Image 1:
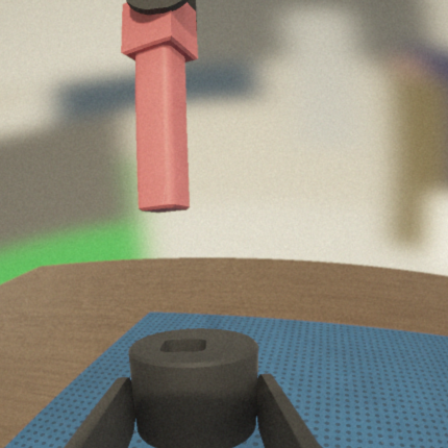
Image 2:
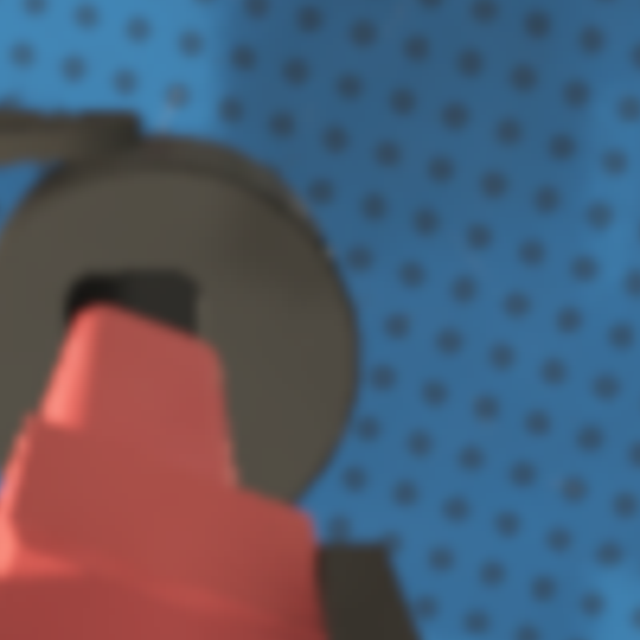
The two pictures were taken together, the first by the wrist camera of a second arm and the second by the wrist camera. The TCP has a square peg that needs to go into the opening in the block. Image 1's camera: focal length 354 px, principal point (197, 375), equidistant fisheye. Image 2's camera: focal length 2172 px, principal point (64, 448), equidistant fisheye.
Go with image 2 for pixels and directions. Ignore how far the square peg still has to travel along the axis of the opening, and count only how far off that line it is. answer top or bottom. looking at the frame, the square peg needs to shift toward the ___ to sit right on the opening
bottom

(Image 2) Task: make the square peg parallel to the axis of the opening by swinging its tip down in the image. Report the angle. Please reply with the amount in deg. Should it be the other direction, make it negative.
0

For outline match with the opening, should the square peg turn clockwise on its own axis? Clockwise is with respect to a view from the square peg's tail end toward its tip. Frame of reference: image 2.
No

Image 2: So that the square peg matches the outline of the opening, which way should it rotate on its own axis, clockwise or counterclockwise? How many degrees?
Counterclockwise, 22°

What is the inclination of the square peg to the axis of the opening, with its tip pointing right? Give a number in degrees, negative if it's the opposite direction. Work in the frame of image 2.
0

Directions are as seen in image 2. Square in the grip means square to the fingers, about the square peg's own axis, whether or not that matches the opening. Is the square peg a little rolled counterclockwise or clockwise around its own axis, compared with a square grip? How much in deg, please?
Clockwise, 22°
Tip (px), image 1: (164, 210)
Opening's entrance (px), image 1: (183, 345)
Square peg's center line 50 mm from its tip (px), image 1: (160, 82)
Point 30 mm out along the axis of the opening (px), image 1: (180, 262)
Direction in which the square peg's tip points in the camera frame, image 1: [0.03, 0.93, 0.36]
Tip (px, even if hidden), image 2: (131, 391)
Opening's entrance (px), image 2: (135, 338)
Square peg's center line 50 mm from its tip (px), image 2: (122, 542)
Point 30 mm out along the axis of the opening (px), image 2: (132, 395)
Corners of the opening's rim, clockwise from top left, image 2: (63, 271), (202, 268), (205, 403), (68, 406)
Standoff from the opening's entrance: 49 mm
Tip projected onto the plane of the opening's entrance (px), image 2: (136, 299)
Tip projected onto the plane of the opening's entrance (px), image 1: (171, 345)
